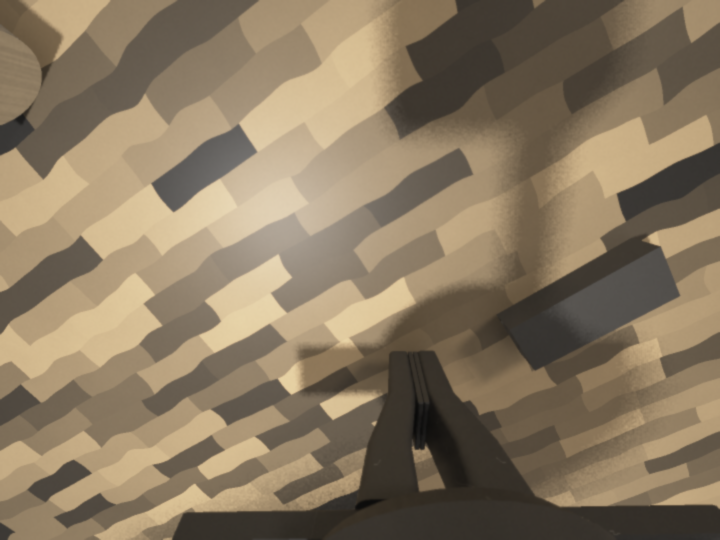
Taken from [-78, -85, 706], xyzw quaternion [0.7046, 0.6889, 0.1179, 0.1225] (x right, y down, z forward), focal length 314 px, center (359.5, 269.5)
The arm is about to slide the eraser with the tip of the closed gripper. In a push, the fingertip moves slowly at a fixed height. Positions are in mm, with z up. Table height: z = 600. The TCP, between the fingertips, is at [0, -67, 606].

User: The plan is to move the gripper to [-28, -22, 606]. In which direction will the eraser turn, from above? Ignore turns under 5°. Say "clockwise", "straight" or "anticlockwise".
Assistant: clockwise
